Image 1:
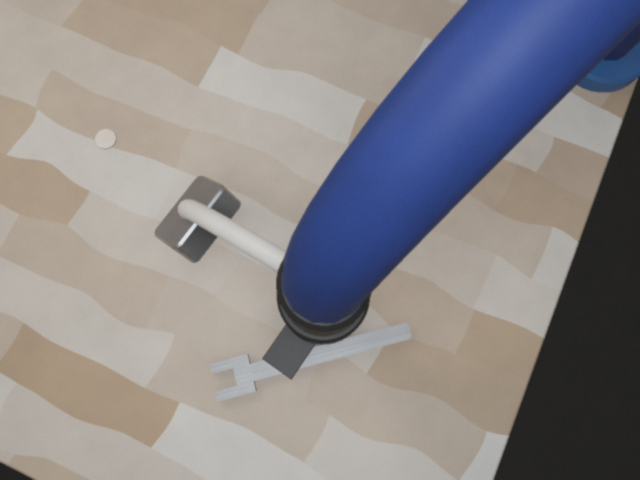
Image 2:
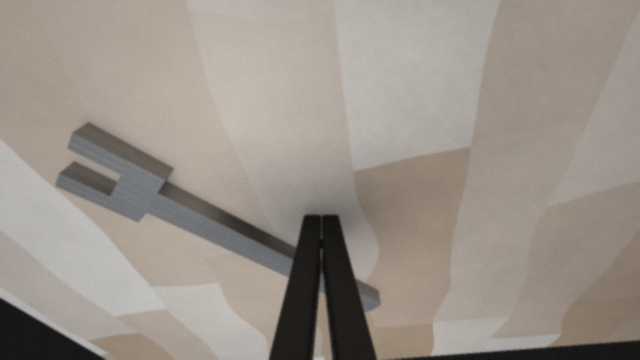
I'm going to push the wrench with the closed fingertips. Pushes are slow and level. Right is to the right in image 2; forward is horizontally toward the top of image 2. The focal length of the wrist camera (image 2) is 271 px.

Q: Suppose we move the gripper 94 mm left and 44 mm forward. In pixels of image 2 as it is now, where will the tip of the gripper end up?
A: (87, 155)

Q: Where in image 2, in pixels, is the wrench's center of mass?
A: (245, 240)

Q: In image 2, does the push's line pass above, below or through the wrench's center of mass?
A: Above it

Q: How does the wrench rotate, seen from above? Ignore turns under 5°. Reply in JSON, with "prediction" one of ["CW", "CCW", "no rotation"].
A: {"prediction": "CCW"}

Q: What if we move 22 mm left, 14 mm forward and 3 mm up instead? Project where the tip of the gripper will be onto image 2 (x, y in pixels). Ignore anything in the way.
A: (272, 213)

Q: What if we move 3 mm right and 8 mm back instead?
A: (327, 239)

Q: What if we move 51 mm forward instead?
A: (321, 139)
